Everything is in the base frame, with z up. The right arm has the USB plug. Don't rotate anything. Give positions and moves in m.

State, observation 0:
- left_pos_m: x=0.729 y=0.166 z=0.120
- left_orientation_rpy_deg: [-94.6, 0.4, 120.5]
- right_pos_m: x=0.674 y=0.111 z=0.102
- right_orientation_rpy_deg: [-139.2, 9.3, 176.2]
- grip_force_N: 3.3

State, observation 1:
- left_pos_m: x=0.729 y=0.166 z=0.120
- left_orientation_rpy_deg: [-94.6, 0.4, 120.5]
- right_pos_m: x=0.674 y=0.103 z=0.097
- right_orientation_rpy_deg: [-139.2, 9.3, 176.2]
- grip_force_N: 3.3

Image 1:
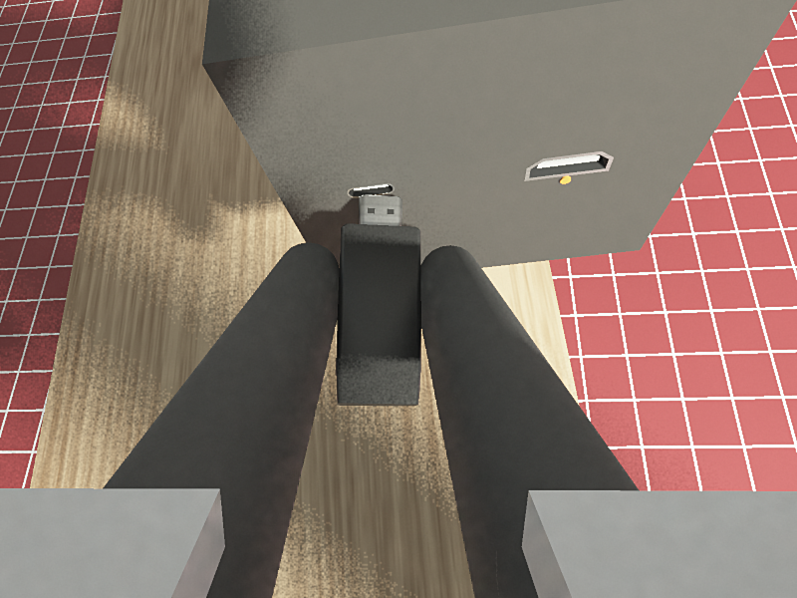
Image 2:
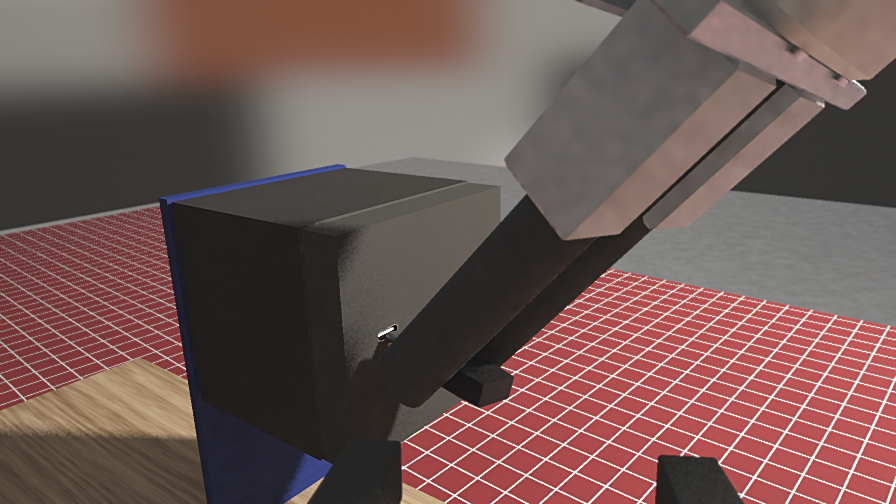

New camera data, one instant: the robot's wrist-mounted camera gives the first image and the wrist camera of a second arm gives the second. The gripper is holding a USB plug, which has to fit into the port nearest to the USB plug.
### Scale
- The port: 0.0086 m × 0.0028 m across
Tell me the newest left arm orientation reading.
[-94.6, 0.4, 120.5]
